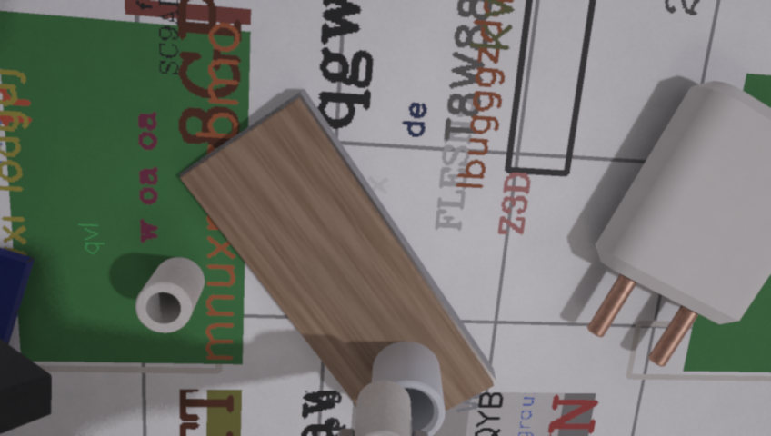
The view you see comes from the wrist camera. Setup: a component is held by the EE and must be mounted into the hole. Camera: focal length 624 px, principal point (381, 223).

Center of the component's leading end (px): (383, 403)
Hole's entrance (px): (407, 413)
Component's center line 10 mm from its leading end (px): (383, 433)
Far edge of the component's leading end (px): (384, 425)
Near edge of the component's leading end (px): (383, 380)
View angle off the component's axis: 35°
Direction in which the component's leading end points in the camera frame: [0.02, -0.33, 0.94]
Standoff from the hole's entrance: 2.2 mm
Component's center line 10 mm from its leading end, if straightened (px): (383, 434)
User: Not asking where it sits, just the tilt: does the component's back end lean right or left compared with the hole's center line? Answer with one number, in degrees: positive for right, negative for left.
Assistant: 0
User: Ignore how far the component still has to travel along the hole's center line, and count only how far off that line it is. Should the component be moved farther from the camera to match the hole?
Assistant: Yes
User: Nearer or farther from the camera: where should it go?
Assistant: farther
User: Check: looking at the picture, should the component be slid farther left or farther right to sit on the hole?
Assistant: Farther right
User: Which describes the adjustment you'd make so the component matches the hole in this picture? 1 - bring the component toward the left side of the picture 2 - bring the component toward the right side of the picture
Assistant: 2
